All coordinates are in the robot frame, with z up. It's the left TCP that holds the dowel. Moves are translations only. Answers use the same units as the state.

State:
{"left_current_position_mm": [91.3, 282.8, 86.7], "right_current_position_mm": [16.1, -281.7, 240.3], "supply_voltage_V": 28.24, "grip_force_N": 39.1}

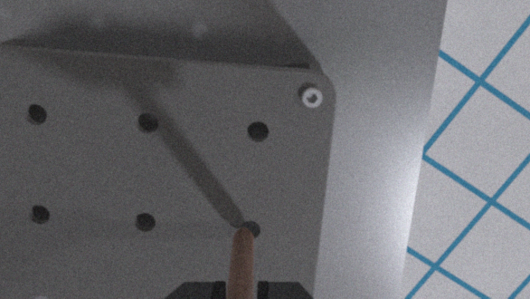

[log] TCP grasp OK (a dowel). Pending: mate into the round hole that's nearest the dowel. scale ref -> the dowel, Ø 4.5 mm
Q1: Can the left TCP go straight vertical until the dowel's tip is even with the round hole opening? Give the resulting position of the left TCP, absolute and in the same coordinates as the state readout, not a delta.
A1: [91.3, 282.8, 84.9]
